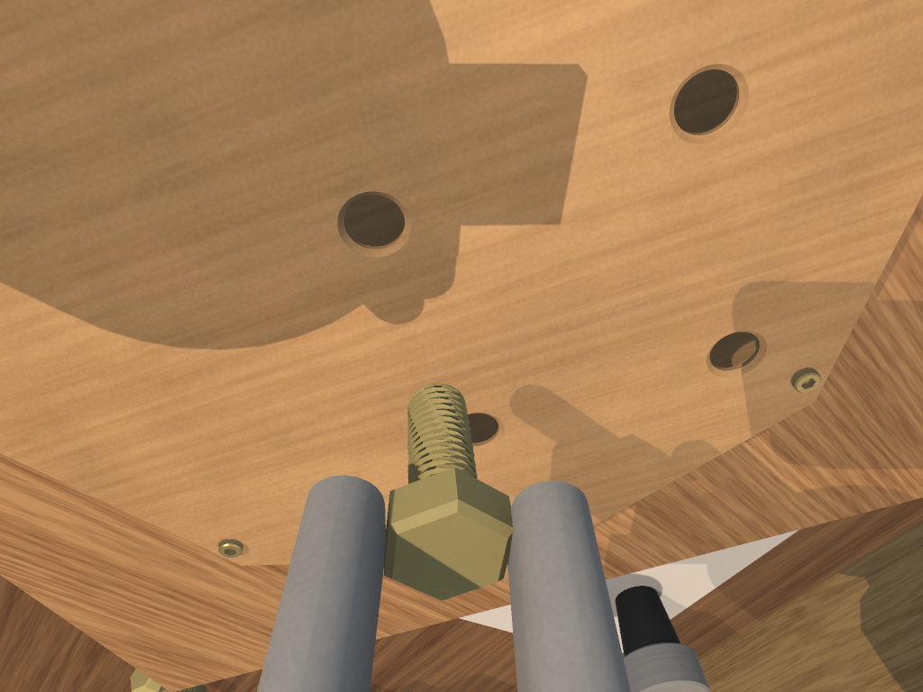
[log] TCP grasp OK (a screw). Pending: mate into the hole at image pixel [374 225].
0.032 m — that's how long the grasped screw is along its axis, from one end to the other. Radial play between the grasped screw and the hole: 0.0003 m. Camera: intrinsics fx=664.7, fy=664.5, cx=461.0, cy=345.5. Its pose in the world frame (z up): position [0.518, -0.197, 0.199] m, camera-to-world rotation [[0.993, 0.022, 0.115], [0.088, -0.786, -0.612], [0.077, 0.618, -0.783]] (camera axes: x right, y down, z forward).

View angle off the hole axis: 28°
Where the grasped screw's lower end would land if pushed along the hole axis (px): [431, 323]
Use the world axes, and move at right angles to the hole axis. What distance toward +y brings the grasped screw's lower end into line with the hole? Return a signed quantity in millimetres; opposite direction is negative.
20.7
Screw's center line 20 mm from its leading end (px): [443, 490]
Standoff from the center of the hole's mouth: 23.3 mm
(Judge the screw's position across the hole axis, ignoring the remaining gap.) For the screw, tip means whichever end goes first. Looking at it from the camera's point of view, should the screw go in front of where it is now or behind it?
front
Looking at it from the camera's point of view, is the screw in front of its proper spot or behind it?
behind
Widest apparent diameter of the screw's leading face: 58 px
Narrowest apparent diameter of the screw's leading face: 47 px
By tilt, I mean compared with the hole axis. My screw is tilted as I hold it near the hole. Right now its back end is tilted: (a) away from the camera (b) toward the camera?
b
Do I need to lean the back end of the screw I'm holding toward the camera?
No.
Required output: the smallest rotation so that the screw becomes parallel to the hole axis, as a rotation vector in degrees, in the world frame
[8, 0, 0]
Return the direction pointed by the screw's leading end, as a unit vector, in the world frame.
[0.01, -0.13, -0.99]
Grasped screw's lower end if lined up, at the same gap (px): [370, 301]
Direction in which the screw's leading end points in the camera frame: [-0.08, -0.51, 0.86]
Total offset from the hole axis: 23.4 mm
